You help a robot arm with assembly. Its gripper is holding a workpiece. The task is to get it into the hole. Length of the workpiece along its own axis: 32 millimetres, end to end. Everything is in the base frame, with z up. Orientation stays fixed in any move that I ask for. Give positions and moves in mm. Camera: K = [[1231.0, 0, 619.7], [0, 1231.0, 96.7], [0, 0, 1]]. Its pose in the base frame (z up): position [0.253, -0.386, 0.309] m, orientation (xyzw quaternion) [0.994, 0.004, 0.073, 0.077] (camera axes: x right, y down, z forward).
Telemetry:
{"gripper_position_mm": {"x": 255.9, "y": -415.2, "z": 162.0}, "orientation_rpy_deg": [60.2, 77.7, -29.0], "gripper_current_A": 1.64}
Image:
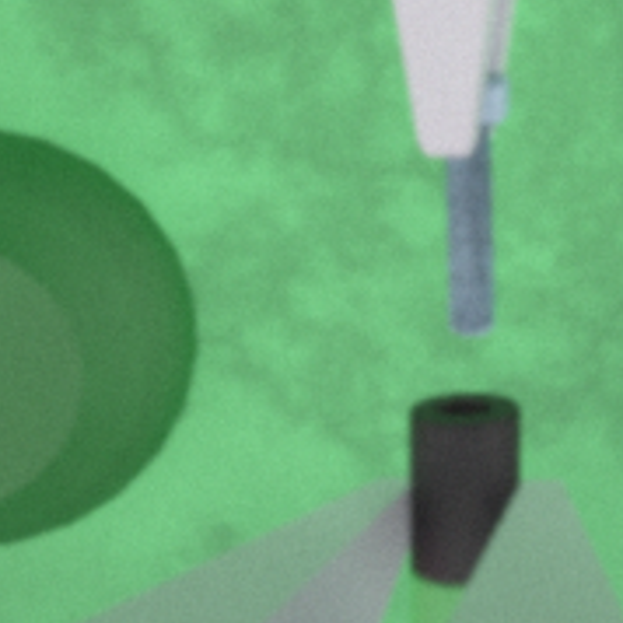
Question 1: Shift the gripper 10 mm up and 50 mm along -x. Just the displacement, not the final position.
{"x": -50.0, "y": 0.0, "z": 10.0}
